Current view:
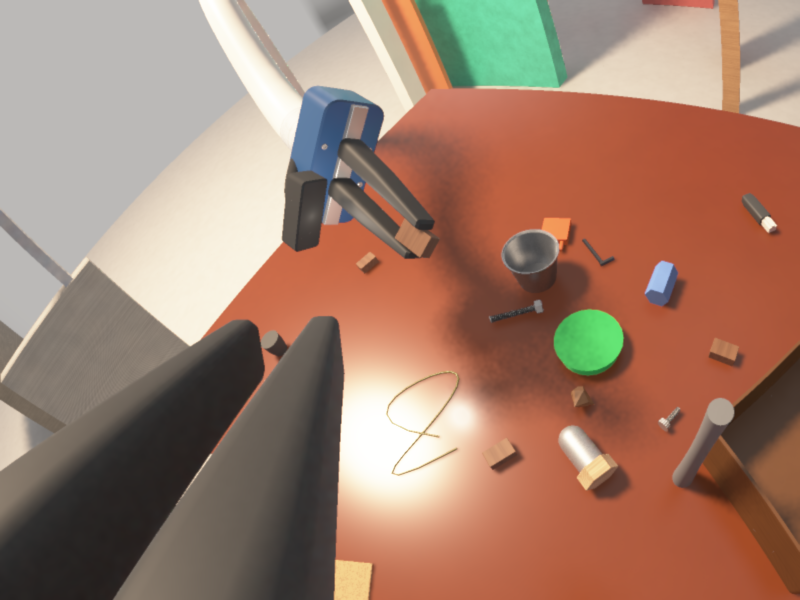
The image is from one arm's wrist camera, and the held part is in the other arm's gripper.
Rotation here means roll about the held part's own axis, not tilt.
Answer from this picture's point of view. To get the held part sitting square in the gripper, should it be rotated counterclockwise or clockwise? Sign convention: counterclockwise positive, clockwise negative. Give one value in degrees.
+14
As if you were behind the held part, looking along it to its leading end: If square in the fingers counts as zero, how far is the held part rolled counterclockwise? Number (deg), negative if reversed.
+14
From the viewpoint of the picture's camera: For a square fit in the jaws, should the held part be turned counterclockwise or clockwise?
Counterclockwise
